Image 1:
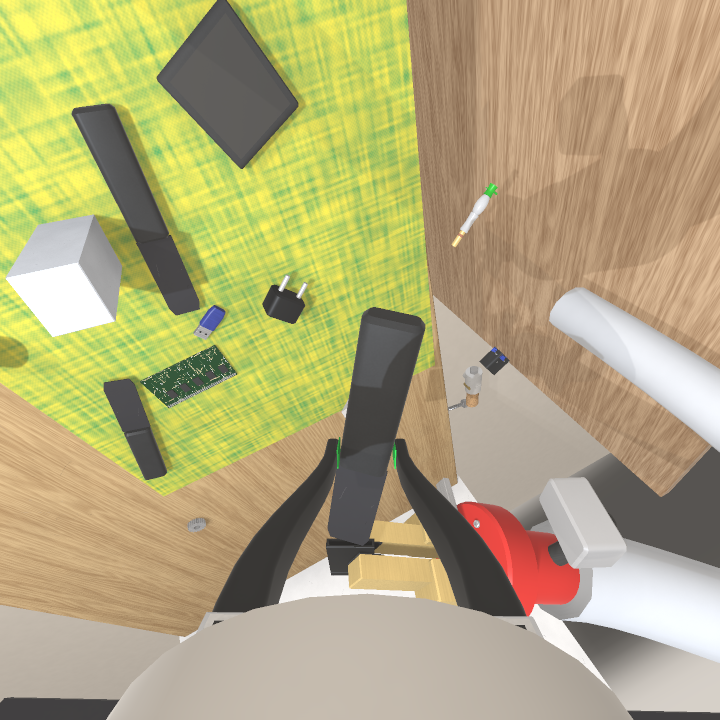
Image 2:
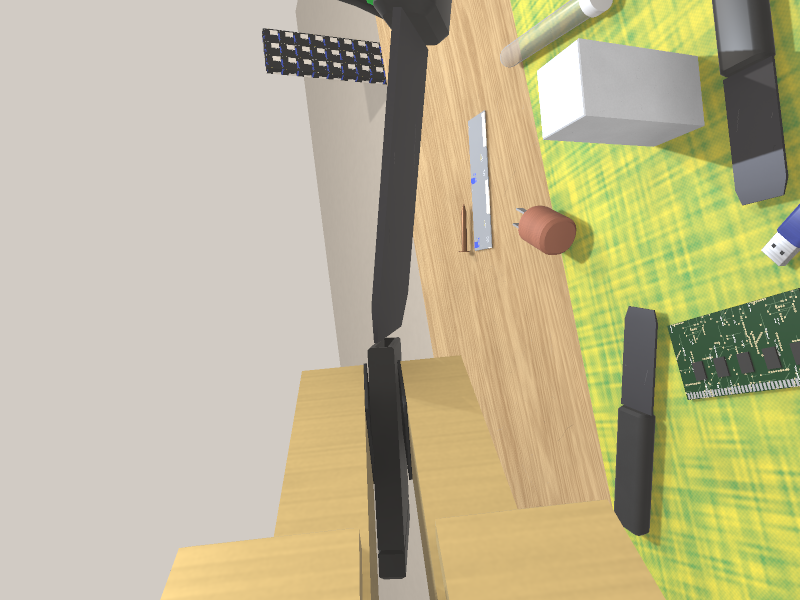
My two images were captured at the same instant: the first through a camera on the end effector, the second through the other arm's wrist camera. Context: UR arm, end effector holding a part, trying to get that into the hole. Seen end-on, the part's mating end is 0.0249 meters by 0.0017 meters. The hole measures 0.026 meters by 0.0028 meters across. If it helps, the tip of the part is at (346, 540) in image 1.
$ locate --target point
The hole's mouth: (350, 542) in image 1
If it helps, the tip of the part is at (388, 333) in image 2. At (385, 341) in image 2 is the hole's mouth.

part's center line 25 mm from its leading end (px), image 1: (352, 515)
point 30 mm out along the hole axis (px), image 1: (348, 519)
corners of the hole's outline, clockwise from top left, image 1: (328, 540), (372, 540), (372, 545), (328, 544)
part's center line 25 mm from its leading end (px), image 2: (397, 224)
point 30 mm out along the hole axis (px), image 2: (378, 209)
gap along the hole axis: 1.7 mm
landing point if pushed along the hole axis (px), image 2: (389, 341)
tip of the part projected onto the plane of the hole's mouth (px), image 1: (346, 541)
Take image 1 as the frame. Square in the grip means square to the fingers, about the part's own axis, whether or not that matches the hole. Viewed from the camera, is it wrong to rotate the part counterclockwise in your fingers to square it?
No
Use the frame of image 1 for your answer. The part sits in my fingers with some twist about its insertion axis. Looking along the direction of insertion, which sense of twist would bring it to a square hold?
Counterclockwise
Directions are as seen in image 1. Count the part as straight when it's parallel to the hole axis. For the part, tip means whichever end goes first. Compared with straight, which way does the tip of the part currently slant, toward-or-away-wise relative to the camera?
Toward the camera
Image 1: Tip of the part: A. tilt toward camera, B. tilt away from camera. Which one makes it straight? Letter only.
B
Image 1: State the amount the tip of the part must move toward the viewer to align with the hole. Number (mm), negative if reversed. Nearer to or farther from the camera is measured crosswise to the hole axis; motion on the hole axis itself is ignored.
0.9
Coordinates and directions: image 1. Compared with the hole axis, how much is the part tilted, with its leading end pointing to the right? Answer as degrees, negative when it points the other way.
-10
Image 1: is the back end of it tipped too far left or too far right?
right
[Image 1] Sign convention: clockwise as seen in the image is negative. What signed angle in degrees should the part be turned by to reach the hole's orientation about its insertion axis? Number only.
12
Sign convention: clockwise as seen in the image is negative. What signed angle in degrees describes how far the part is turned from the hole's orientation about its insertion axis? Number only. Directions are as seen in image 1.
-12
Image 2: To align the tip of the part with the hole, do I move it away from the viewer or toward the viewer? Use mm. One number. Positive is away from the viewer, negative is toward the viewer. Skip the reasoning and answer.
-2.0
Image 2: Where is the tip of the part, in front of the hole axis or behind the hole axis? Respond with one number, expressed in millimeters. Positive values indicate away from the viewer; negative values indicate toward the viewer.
2.0
